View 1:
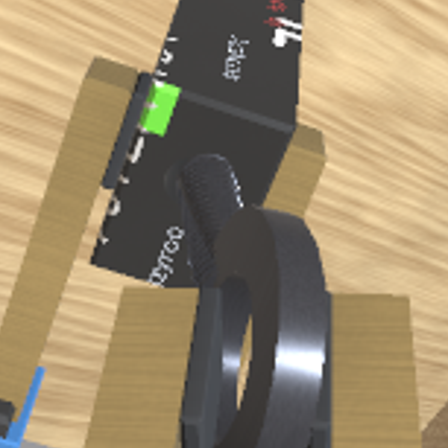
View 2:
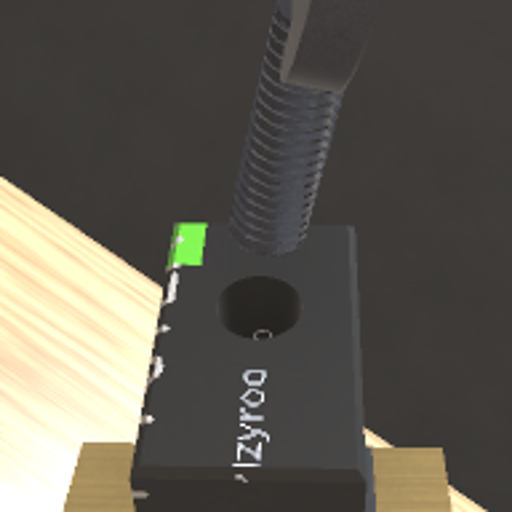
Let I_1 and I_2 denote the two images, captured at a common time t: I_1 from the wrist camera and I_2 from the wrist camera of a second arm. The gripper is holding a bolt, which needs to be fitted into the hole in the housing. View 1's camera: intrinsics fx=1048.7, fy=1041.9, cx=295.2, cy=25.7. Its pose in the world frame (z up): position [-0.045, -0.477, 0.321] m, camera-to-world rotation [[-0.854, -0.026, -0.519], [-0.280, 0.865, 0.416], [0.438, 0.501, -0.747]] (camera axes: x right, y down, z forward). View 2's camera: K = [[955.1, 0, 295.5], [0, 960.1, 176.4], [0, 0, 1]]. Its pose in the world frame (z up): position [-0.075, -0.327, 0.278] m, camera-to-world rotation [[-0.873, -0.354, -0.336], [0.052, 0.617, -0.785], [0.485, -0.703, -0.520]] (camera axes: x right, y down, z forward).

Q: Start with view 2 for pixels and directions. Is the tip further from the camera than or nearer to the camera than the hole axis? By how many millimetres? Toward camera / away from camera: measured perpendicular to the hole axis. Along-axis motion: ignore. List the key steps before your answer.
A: View 2: tip at (265, 233), hole at (259, 306)
View 1: tip at (205, 177), hole at (195, 184)
Let g be the gap along the axis, d the offset away from view 2's camera, and s the offset to the right in view 2
s ≈ 0.8 mm
In view 2 it looks 7.2 mm out along the axis: 0.7 g + 0.72 d = 7.2
In view 1 it looks -1.1 mm out along the axis: 0.57 g - 0.82 d + 0.06 s = -1.1
Solving: g = 5.2 mm, d = 5.0 mm
=> 5.0 mm further

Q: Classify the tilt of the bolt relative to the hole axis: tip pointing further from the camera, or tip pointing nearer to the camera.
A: nearer

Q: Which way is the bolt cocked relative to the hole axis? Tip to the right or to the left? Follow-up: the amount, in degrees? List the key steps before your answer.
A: Tip at (265, 233)
20 mm back along its center line: (308, 57)
If it were straight, that would be at (261, 61)
The difference has a component of 47.4 px to the right
At about 11.3 px/mm, that's 47.4 / 11.3 = 4.2 mm
Its tail end leans asin(4.2 / 20) = 12° that way, so its tip points to the left
=> 12 degrees left

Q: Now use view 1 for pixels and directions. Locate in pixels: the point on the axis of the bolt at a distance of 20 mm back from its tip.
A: (225, 272)

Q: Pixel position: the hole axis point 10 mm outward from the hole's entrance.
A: (186, 227)

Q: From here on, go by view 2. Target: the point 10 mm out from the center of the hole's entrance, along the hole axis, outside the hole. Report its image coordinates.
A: (256, 230)

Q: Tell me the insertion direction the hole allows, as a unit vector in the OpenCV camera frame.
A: [0.00, 0.79, 0.62]

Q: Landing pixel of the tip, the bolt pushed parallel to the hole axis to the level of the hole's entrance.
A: (266, 271)

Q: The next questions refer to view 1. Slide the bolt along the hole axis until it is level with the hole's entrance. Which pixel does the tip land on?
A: (209, 156)
